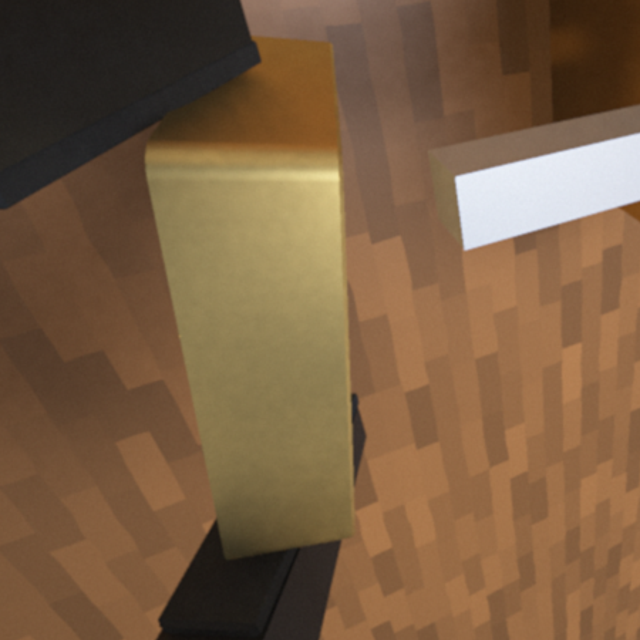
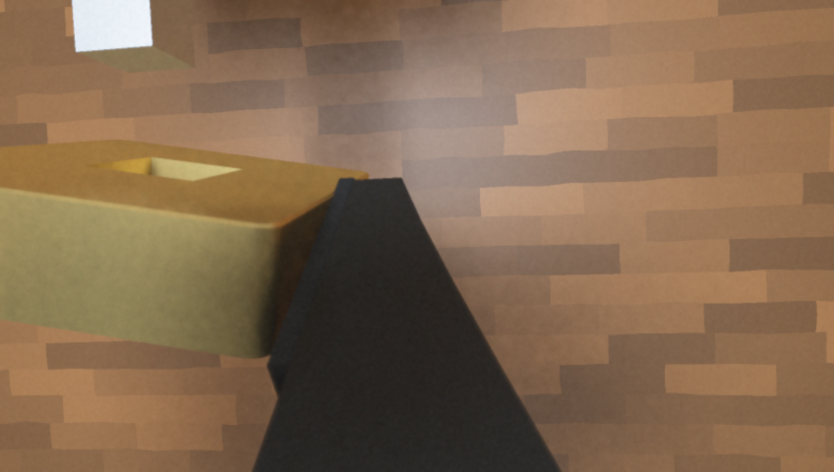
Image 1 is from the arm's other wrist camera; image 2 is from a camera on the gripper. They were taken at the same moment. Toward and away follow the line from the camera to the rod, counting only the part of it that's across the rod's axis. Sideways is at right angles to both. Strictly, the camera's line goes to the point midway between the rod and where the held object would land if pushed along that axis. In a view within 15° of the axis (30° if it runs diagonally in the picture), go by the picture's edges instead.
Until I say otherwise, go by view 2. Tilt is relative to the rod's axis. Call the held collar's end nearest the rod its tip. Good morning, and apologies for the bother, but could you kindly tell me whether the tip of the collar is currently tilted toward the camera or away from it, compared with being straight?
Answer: Toward

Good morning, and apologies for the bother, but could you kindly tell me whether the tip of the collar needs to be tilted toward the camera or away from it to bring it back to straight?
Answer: Away

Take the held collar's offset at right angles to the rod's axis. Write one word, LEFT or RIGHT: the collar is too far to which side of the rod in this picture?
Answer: RIGHT

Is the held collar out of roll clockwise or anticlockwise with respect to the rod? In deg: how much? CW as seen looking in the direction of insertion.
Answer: 0°

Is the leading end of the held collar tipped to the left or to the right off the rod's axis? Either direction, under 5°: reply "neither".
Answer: neither

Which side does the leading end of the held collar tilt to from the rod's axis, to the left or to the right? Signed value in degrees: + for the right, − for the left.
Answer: 3

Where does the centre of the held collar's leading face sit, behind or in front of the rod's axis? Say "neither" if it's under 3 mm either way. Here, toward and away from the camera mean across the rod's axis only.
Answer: in front

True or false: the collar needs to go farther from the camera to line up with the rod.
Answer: True
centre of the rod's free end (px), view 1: [446, 199]
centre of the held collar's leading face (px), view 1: [342, 267]
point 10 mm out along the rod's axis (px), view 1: [363, 220]
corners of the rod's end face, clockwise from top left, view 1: [428, 150], [455, 177], [464, 250], [438, 218]
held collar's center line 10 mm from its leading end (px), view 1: [245, 271]
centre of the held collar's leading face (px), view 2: [169, 167]
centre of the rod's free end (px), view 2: [139, 60]
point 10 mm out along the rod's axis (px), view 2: [144, 141]
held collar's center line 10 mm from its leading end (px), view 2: [169, 247]
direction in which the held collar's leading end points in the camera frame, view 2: [0.12, -0.97, -0.23]
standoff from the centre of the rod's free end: 13.6 mm
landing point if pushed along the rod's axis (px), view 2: [162, 53]
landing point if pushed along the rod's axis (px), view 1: [455, 236]

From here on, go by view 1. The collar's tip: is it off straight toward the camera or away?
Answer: Toward, by 4°.
